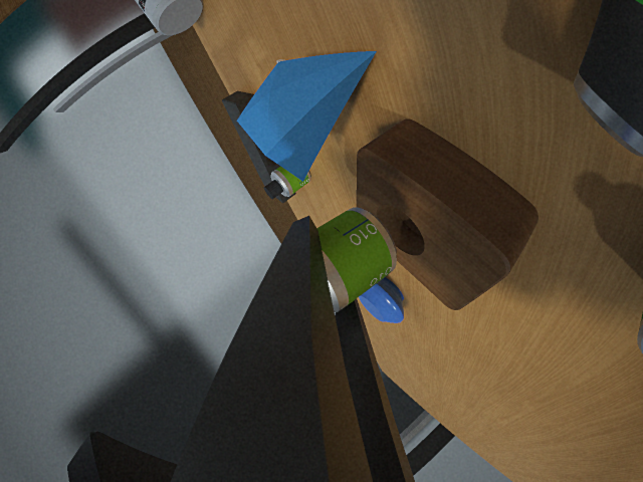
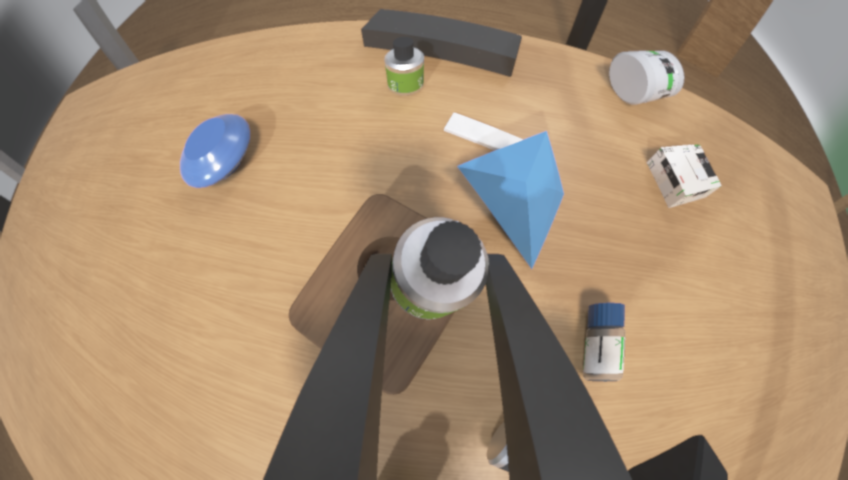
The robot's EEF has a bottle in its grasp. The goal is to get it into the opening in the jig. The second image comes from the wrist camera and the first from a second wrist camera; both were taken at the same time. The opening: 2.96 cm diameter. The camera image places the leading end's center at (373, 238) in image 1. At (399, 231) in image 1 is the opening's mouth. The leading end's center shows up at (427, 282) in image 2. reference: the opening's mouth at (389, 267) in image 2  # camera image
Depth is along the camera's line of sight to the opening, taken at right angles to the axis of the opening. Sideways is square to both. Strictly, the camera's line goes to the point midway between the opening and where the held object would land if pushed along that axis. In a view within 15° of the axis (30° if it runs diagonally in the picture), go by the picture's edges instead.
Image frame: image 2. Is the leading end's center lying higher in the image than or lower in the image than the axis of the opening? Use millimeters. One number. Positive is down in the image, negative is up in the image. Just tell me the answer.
11
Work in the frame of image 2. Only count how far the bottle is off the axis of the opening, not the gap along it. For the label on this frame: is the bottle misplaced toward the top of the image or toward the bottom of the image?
Bottom
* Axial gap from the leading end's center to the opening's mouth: 20 mm
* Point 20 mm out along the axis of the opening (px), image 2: (383, 254)
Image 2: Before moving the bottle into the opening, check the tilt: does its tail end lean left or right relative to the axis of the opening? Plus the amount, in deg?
Right, 9°
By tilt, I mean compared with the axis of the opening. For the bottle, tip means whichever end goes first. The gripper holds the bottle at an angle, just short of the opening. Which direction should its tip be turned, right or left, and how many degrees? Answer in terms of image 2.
Right, 9 degrees
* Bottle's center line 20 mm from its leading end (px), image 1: (330, 267)
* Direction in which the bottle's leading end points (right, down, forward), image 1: [0.81, -0.50, 0.31]
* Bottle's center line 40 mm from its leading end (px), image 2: (453, 248)
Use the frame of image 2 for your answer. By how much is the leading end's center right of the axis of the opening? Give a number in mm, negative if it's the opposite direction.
17
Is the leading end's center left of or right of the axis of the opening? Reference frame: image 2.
Right
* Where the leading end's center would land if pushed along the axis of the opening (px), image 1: (407, 207)
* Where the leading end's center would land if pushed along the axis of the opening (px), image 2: (427, 291)
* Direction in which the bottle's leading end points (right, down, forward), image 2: [-0.15, 0.35, 0.93]
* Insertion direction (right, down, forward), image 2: [0.00, 0.35, 0.94]
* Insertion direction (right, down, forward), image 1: [0.75, -0.62, 0.24]
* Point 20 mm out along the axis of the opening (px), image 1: (370, 258)
